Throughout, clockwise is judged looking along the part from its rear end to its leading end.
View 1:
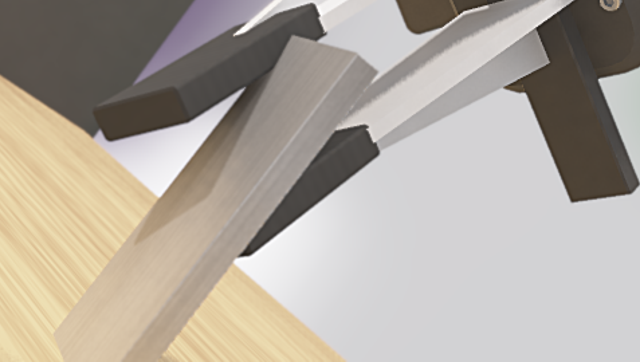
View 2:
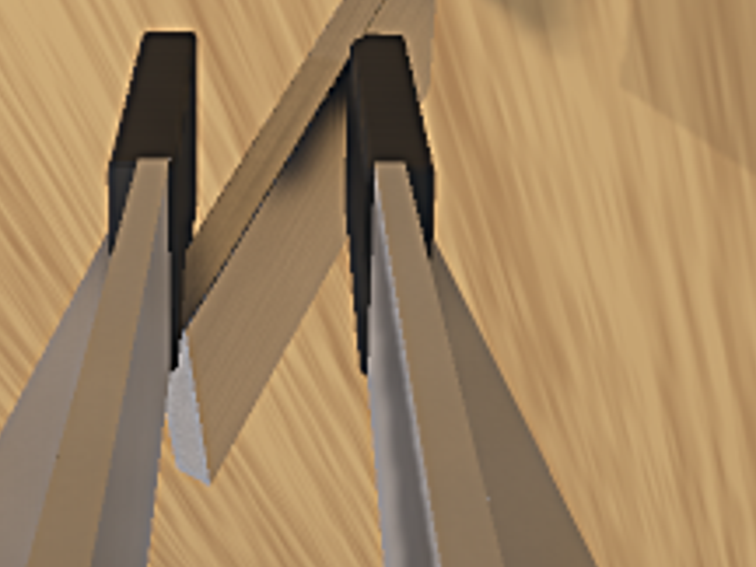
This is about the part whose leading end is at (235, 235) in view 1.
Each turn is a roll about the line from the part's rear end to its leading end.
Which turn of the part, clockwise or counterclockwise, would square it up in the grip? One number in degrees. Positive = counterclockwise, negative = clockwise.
27
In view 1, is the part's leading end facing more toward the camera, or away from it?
toward
